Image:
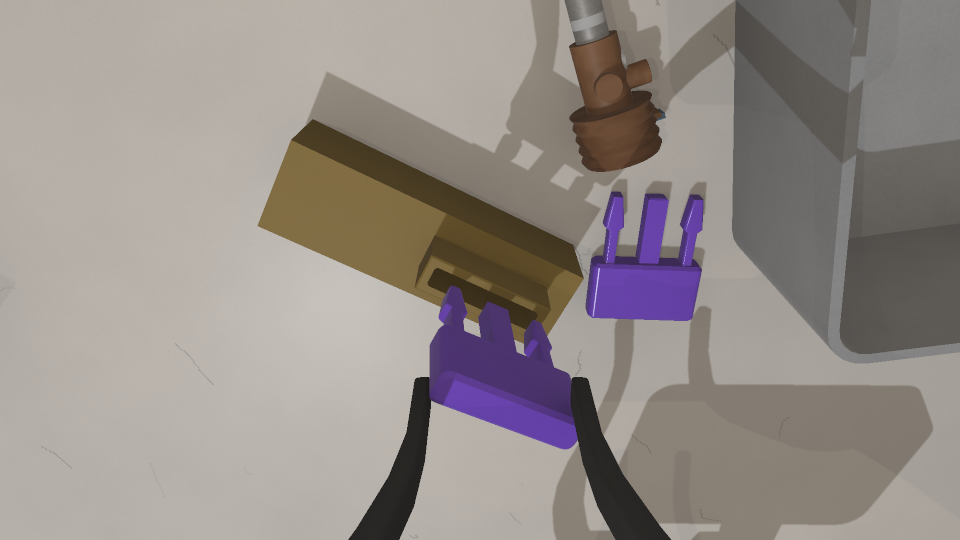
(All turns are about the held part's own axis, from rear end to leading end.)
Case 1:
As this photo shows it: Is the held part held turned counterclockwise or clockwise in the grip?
Clockwise
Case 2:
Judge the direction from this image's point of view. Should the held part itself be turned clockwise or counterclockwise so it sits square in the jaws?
Counterclockwise
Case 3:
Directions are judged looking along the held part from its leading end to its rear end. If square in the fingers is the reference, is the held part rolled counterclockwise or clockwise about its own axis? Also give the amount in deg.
28 deg counterclockwise
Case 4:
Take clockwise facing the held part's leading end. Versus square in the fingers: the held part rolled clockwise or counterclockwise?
Counterclockwise
